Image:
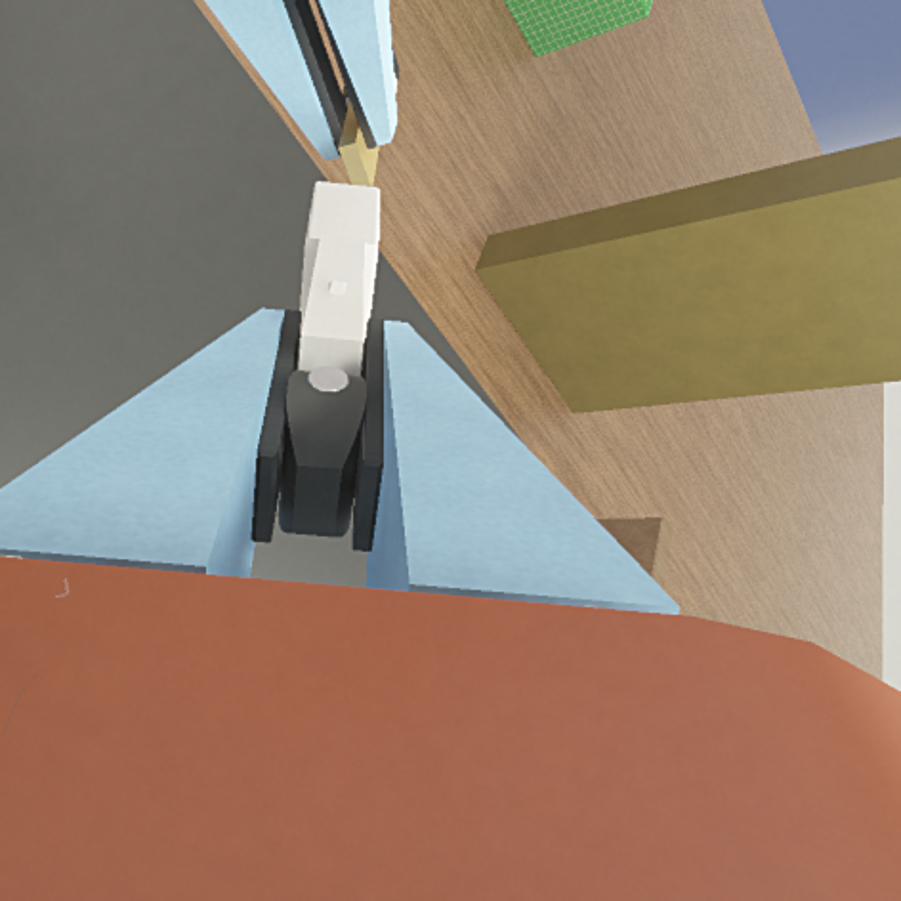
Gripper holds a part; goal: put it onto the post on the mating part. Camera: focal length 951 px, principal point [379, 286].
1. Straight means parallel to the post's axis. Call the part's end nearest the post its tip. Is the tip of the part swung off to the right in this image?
No.

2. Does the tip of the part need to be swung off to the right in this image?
Yes.

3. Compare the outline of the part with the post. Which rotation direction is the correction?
Counterclockwise

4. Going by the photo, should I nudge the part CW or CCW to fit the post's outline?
Nudge it 24° CCW.

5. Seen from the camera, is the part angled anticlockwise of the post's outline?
No
